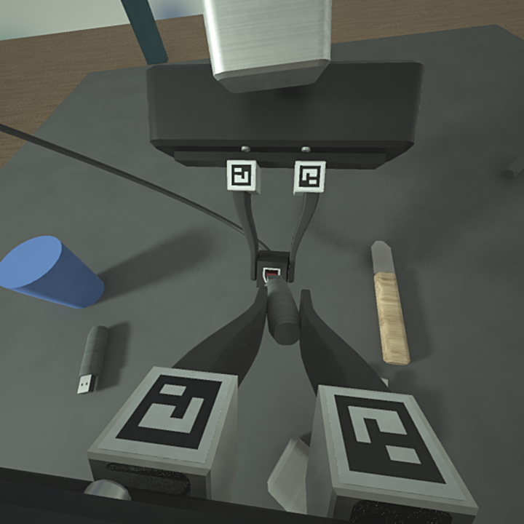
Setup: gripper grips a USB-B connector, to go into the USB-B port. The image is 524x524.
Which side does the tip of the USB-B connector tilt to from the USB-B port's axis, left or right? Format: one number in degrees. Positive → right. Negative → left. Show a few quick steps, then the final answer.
Tip at (274, 280)
50 mm back along its center line: (287, 333)
If it were straight, that would be at (264, 331)
The difference has a component of 22.5 px right
At about 2.76 px/mm, that's 22.5 / 2.76 = 8.2 mm
Its tail end leans asin(8.2 / 50) = 9° that way, so its tip points left
Answer: -9
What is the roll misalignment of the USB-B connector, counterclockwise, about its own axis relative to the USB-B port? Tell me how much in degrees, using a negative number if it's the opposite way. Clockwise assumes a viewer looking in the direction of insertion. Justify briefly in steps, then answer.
Across its tip, its midline runs from (267, 281) to (281, 280)
Matched to the USB-B port, that would run from (267, 280) to (281, 281)
So it's rolled about 2° counterclockwise
Answer: 2
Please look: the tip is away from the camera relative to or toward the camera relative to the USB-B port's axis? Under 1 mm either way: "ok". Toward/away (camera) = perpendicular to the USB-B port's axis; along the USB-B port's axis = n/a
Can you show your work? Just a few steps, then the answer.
Tip at (274, 280), USB-B port at (271, 275)
Gap along the axis ≈ 16.5 mm
Pushed straight in, it lands at (276, 271)
Its miss has a component of 5.1 px toward the camera
Scale that way ≈ 1.48 px/mm
Offset = 5.1 / 1.48 = 3.4 mm
Answer: toward
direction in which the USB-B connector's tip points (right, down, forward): [-0.07, -0.31, 0.95]
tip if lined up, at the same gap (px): (269, 285)
